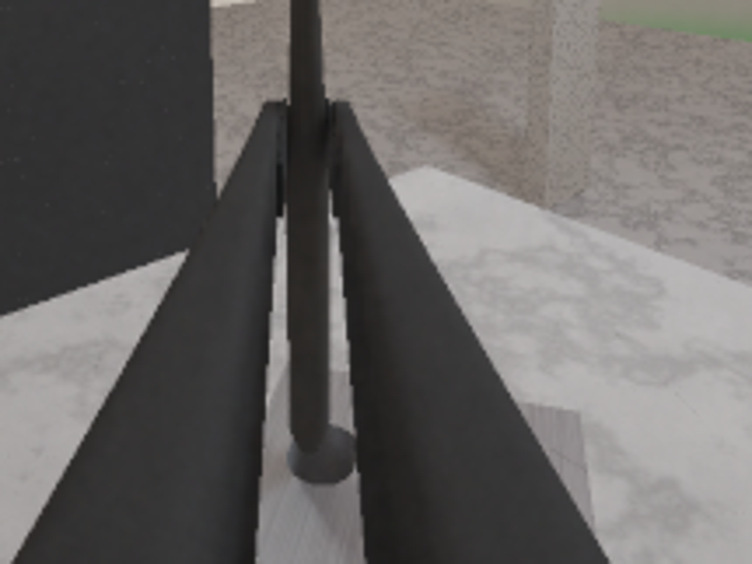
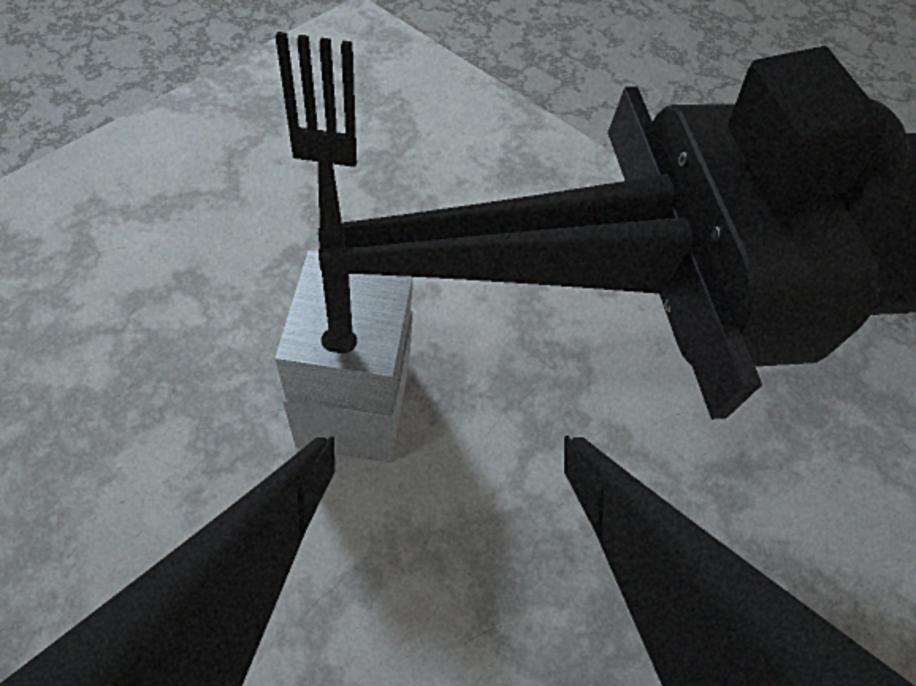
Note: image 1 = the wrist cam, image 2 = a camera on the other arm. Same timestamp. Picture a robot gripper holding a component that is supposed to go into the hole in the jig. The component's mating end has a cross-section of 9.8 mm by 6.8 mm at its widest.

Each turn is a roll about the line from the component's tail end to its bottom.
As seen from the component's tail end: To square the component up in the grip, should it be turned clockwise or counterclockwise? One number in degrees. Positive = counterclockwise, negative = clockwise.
13.9

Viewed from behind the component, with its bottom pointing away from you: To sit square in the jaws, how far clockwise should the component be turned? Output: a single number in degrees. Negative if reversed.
-13.9
